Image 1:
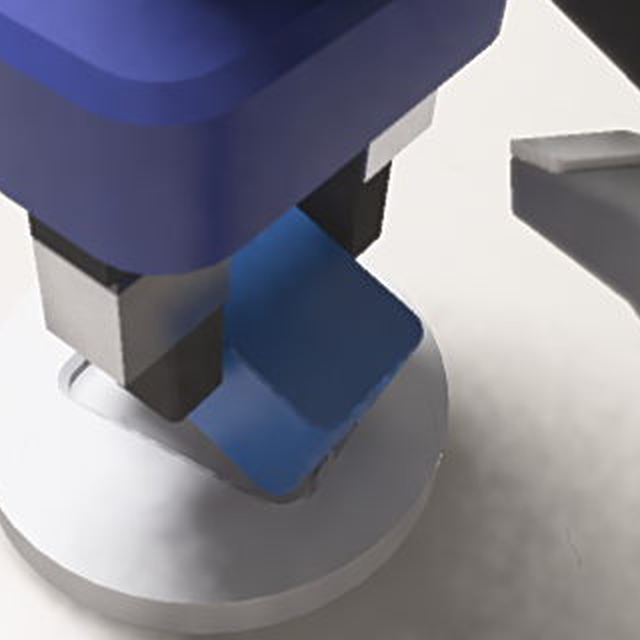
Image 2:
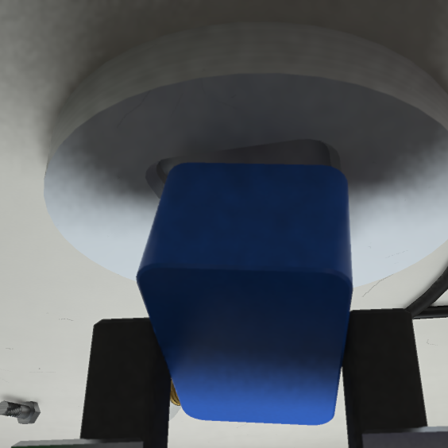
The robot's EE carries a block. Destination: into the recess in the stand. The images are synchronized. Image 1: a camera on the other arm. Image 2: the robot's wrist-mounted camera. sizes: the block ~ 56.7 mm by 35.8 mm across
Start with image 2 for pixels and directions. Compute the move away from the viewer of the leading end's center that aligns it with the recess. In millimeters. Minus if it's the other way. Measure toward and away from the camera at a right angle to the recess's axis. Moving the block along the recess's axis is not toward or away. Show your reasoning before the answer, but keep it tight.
Image 2: leading end at [262, 262], recess at [264, 225]
Image 1: leading end at [231, 351], recess at [218, 380]
Let g be the gap along the axis, d the offset away from image 2's camera, and s the offset to the right in image 2
s ≈ -0.7 mm
In image 2 it looks 8.4 mm out along the axis: 0.87 g + 0.49 d = 8.4
In image 1 it looks 2.6 mm across the axis (right is positive): -0.72 d - 0.7 s = 2.6
Solving: g = 11.3 mm, d = -2.9 mm
Final answer: 2.9

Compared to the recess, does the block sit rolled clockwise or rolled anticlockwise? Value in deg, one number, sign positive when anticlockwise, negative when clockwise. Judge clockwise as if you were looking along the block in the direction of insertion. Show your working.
Across its leading end, its midline runs from [188, 260] to [337, 264]
Matched to the recess, that would run from [191, 267] to [336, 256]
So it's rolled about 9° clockwise
Final answer: -9

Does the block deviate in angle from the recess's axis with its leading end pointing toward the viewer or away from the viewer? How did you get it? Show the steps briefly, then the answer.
If it were straight, the block would be seen about 65° from end-on
It's seen about 48° from end-on
Its rear end leans 65 - 48 = 17° toward the viewer, so its leading end points away from the viewer
Final answer: Away

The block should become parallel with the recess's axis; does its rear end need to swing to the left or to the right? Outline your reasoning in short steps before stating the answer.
Leading end at [262, 262]
20 mm back along its center line: [254, 333]
If it were straight, that would be at [264, 345]
The difference has a component of 8.8 px to the left
At about 4.71 px/mm, that's 8.8 / 4.71 = 1.9 mm
Its rear end leans asin(1.9 / 20) = 5° that way, so its leading end points to the right
Final answer: Right

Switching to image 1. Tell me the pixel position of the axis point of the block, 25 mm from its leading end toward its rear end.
[268, 282]

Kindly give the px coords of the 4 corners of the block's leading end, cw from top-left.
[75, 304], [193, 224], [378, 395], [277, 503]

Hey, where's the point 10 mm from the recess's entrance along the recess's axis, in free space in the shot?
[218, 350]

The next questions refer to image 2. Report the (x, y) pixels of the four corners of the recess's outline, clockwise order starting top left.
[146, 167], [327, 142], [344, 265], [224, 278]

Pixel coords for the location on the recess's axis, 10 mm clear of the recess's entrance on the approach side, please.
[265, 262]

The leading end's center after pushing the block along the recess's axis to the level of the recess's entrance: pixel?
[261, 219]

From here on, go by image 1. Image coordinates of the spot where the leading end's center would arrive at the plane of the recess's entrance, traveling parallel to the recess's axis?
[231, 386]

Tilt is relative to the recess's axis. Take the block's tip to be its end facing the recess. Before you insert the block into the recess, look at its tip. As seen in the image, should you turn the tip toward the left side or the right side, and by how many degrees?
The right side, 16 degrees

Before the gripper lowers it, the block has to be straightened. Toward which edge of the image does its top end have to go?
Left
